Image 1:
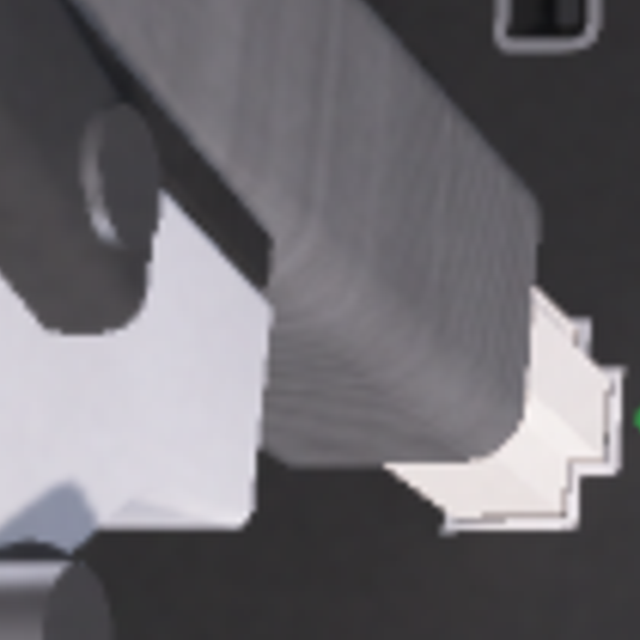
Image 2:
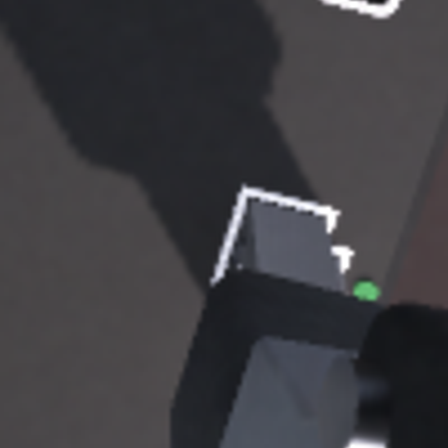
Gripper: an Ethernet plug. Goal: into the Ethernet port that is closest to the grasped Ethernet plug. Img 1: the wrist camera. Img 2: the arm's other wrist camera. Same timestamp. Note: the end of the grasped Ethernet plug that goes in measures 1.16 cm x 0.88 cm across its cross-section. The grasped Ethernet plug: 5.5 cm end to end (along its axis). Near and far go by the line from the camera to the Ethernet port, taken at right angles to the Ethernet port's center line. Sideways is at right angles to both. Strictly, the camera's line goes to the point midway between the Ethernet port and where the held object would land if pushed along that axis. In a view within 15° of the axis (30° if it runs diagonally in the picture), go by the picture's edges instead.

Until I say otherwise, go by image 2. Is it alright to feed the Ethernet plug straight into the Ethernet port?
Yes. It's lined up and straight, so guide it straight in.
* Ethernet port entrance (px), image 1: (517,424)
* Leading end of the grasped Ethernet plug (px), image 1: (517,423)
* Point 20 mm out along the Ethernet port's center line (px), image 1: (359,283)
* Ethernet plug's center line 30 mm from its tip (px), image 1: (257,192)
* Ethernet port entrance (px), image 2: (268,264)
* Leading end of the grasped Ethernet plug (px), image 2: (268,266)
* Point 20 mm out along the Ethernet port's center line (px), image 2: (287,410)
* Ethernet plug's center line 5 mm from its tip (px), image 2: (273,298)
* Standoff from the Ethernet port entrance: 0.2 mm
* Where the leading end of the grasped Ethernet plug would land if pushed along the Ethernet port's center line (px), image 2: (268,265)
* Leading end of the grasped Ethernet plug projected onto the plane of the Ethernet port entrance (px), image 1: (518,424)
